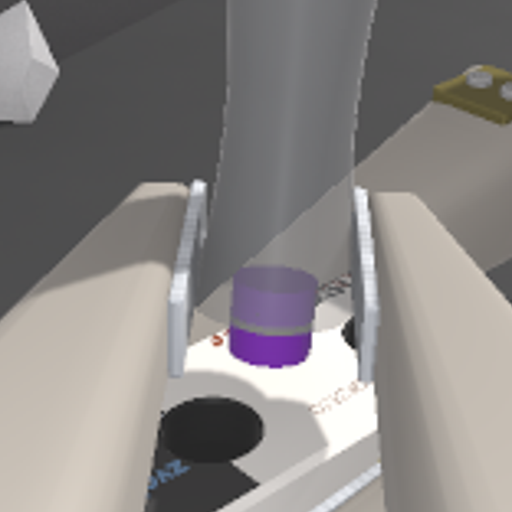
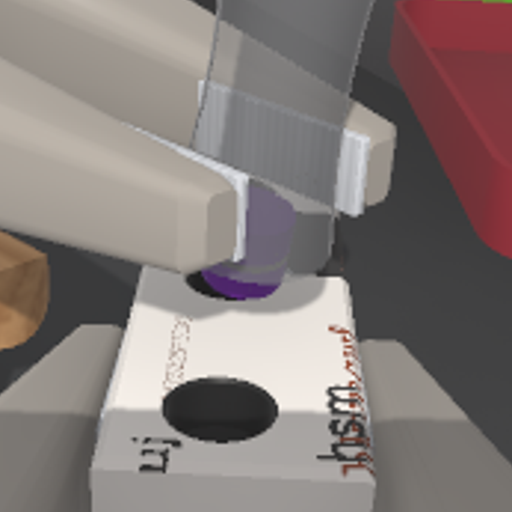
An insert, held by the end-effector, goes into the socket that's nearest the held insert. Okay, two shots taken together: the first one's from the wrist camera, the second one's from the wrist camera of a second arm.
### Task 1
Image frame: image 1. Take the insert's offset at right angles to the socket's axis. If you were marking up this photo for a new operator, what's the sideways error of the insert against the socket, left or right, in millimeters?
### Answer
Right, 6 mm
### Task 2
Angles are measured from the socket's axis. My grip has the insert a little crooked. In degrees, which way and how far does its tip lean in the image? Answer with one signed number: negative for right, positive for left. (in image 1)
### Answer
3°
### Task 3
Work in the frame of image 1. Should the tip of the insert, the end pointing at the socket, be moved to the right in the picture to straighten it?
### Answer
Yes
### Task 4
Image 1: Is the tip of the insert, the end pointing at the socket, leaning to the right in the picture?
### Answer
No
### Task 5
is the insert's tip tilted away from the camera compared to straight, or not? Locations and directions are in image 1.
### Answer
no
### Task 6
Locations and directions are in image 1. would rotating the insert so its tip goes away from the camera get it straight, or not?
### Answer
yes
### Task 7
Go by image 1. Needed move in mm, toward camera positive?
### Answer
8 mm
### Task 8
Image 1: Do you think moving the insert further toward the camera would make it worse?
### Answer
No
